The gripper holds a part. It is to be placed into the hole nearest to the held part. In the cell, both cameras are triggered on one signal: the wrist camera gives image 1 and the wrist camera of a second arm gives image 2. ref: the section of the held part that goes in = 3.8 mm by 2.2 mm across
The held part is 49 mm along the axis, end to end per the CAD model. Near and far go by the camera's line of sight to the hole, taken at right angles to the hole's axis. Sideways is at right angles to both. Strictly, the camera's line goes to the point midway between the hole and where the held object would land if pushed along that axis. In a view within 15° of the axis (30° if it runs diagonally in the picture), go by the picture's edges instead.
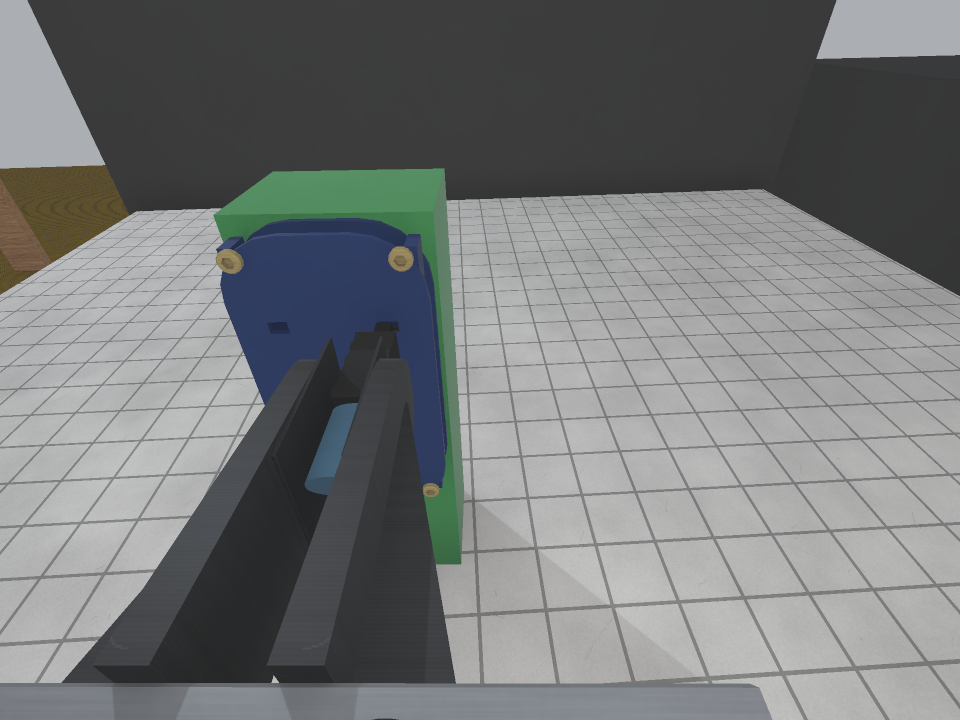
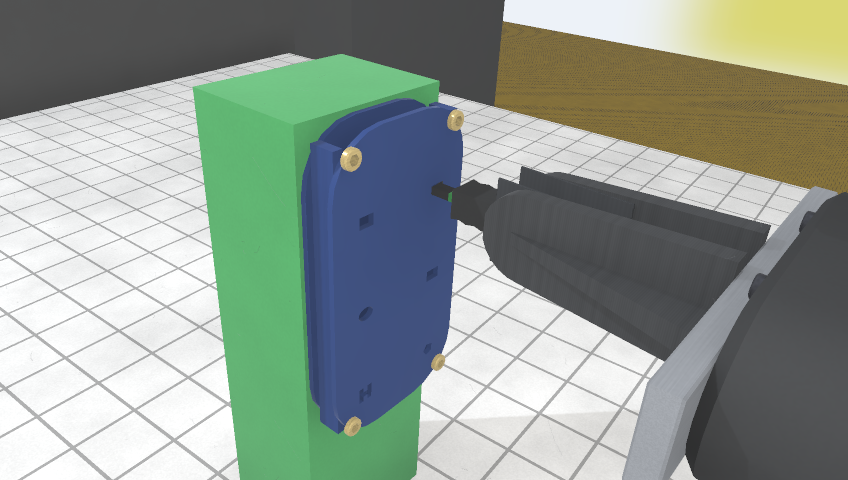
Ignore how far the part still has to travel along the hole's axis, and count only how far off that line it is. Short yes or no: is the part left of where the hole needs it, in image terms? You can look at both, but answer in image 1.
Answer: Yes
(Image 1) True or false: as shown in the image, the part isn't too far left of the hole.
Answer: False
